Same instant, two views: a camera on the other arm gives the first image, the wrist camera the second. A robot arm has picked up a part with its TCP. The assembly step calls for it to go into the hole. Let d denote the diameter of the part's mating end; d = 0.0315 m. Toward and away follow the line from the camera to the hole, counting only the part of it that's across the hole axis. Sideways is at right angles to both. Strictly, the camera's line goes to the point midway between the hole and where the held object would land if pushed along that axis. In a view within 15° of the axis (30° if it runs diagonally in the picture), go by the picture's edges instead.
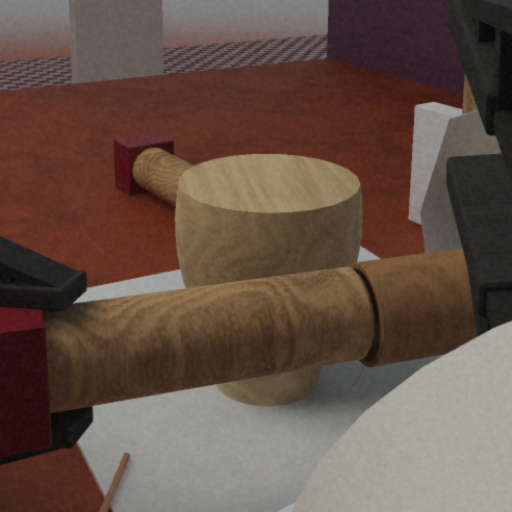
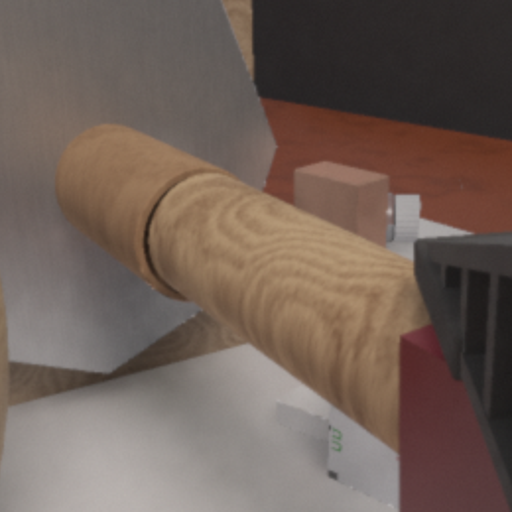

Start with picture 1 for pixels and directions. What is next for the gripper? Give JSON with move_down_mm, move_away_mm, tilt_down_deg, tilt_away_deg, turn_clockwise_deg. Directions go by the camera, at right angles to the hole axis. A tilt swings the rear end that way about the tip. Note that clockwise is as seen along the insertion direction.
{"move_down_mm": 1.0, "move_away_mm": 0.8, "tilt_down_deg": 0, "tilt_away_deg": 0, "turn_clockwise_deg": 0}
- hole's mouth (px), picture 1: (360, 314)
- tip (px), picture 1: (357, 311)
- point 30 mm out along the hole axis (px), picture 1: (278, 327)
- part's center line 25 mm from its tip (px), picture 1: (289, 322)
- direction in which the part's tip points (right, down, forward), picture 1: [0.94, -0.06, 0.34]
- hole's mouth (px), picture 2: (200, 236)
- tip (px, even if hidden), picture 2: (202, 233)
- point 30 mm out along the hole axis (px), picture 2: (257, 271)
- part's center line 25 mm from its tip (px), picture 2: (250, 261)
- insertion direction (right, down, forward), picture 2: [-0.50, -0.41, 0.76]
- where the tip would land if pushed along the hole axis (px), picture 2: (200, 232)
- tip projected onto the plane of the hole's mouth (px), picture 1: (360, 311)
